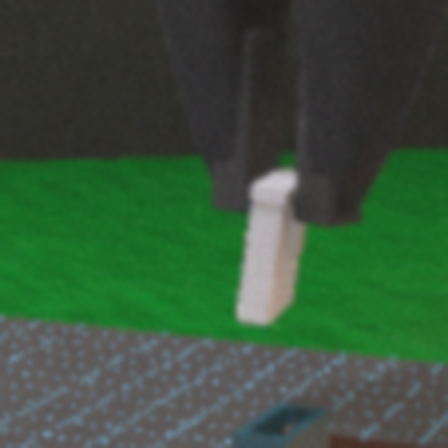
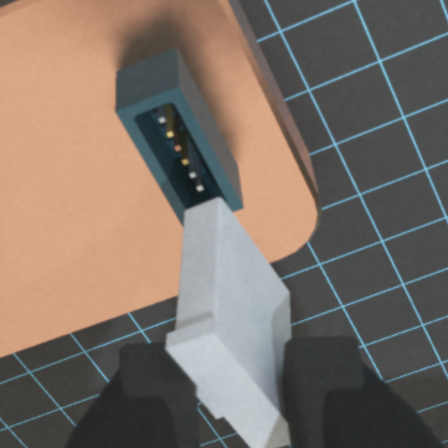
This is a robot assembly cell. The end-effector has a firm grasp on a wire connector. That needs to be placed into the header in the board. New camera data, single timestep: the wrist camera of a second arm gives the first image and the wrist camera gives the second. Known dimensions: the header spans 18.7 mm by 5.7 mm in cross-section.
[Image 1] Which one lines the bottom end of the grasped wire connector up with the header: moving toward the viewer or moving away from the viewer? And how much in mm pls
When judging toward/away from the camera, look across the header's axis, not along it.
5 mm toward

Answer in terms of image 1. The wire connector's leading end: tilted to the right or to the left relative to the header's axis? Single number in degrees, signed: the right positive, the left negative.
-5

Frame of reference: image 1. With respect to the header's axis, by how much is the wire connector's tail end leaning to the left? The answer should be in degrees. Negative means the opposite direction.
-5

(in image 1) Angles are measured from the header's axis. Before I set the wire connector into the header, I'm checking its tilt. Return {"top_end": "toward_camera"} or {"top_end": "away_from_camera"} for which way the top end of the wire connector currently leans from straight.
{"top_end": "toward_camera"}

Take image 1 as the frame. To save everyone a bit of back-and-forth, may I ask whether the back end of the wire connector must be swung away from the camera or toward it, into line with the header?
Away

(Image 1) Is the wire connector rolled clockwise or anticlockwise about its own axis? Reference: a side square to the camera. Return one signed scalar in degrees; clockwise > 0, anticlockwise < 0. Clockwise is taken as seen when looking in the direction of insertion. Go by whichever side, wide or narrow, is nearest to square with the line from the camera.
+11

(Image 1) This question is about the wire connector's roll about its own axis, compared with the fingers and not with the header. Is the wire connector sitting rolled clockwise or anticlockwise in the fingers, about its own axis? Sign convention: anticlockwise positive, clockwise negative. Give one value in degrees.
+30

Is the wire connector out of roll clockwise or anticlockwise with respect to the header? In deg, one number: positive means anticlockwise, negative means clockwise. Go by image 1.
+6

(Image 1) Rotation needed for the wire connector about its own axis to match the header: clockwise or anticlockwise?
Clockwise

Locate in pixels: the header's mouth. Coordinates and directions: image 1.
(283, 421)

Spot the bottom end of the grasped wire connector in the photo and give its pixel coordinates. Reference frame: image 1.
(264, 311)

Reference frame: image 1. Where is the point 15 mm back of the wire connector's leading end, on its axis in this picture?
(277, 220)

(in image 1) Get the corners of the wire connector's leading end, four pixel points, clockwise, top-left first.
(235, 320), (262, 298), (291, 303), (267, 326)

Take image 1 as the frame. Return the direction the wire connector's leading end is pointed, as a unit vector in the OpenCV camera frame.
[-0.09, 0.95, 0.29]

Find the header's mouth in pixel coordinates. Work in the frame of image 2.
(182, 161)

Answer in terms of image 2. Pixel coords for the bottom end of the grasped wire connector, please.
(238, 252)

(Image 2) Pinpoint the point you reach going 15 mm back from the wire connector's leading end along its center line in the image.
(237, 348)

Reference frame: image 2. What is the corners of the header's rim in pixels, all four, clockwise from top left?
(131, 116), (172, 100), (228, 204), (190, 218)

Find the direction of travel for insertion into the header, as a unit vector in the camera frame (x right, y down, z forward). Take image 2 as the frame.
[-0.06, -0.59, 0.81]

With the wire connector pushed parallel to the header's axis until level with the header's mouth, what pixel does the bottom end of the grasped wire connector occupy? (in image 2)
(228, 167)

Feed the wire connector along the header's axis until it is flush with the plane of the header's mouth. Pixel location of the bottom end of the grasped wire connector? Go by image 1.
(260, 412)

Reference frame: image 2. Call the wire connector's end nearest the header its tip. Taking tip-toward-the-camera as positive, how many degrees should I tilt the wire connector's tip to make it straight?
-2 degrees

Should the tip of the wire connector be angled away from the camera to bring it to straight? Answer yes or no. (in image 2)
yes
